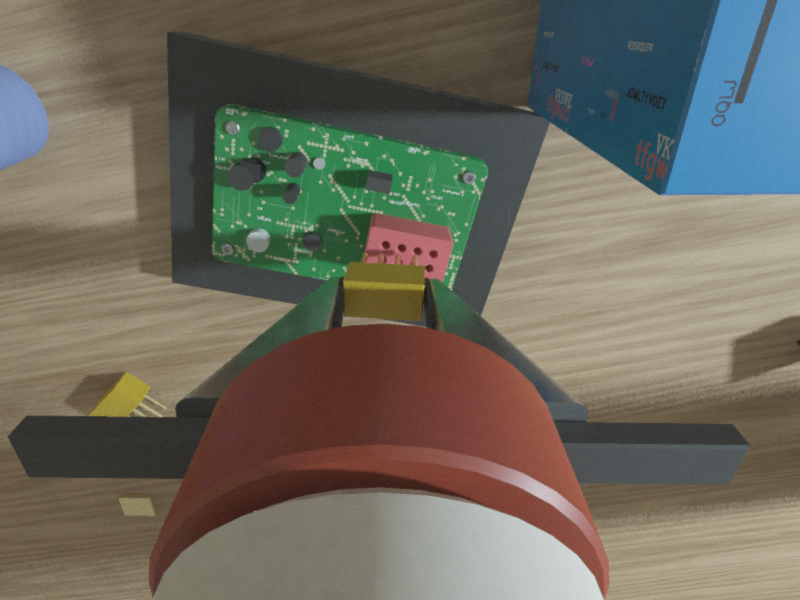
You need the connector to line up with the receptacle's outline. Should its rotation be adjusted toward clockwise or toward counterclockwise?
It should be adjusted toward clockwise.
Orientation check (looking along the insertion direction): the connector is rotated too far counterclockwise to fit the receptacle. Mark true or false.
True
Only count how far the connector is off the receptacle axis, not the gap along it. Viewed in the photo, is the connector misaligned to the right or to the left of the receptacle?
Left
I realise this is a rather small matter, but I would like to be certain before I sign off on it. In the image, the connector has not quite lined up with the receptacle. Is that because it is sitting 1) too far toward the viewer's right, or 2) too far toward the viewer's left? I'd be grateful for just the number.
2
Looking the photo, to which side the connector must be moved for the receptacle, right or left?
Right
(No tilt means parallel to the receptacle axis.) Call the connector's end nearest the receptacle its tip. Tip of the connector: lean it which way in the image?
Left
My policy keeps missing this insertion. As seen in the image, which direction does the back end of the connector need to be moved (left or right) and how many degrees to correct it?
Right, 4.3 degrees
